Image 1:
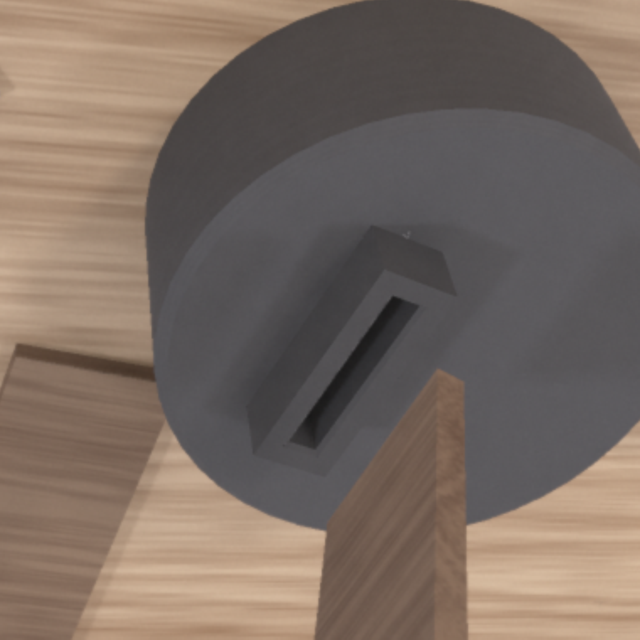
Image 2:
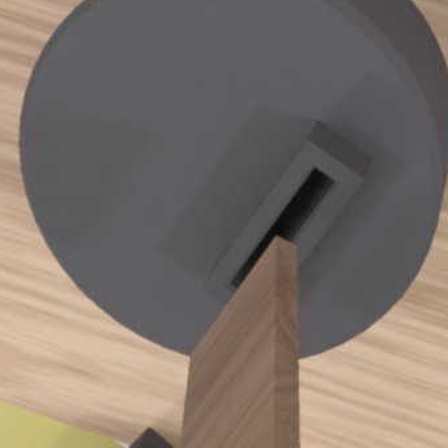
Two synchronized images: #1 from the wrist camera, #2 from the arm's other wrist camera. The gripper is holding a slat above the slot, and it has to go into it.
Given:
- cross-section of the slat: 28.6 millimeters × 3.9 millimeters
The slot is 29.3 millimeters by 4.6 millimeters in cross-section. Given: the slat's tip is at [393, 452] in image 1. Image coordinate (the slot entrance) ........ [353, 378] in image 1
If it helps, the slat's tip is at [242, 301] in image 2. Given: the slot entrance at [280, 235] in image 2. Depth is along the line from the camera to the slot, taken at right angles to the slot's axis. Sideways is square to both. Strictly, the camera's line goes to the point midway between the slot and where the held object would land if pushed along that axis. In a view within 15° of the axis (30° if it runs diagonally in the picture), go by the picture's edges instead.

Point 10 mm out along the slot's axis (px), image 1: [364, 427]
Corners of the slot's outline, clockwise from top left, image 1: [393, 298], [420, 308], [316, 452], [288, 444]
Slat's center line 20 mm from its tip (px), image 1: [388, 556]
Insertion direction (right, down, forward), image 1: [-0.21, -0.54, 0.82]
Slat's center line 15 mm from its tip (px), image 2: [238, 361]
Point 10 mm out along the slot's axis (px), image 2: [268, 259]
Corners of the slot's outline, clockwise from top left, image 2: [314, 168], [335, 183], [248, 299], [228, 285]
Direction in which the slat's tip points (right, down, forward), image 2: [0.00, -0.42, 0.91]
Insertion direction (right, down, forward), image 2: [0.21, -0.28, 0.94]
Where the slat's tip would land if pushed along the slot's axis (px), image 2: [267, 251]
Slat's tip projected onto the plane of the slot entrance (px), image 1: [370, 356]
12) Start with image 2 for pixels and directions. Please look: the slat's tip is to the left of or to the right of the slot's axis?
Left
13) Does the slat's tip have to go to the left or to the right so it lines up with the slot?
Right
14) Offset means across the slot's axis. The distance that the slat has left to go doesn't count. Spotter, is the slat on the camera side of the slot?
No
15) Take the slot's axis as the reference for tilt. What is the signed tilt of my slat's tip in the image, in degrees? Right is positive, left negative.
-14°
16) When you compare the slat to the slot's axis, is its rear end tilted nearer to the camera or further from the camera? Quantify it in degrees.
3° further
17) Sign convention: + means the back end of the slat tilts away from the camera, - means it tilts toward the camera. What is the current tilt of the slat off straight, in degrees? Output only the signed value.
+3
